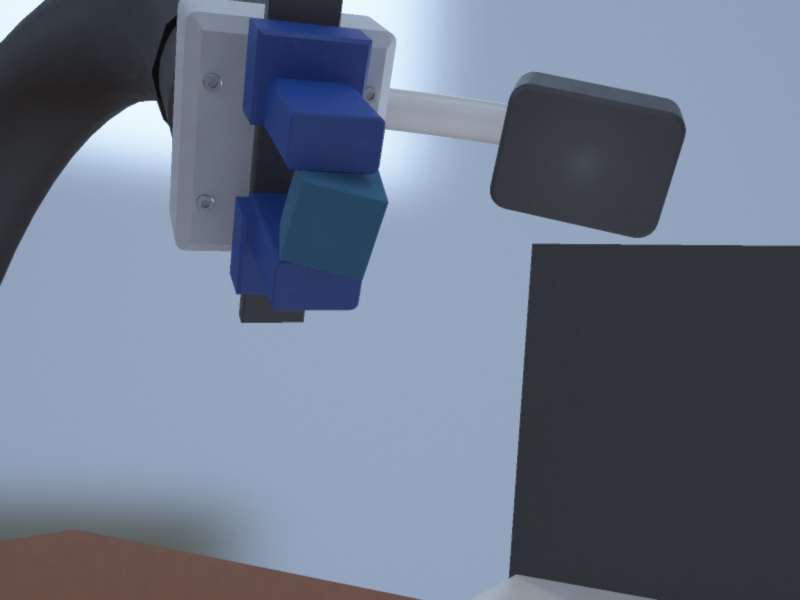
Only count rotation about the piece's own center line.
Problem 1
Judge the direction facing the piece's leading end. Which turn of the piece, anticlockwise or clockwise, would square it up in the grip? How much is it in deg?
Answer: anticlockwise, 9°
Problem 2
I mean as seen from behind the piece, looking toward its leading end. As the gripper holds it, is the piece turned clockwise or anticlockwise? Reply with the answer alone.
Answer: anticlockwise
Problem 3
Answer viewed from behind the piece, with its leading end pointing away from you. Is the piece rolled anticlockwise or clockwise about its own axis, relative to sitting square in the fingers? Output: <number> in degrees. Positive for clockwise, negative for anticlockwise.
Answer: -9
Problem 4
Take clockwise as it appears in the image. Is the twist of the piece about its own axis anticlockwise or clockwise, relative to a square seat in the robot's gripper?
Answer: clockwise
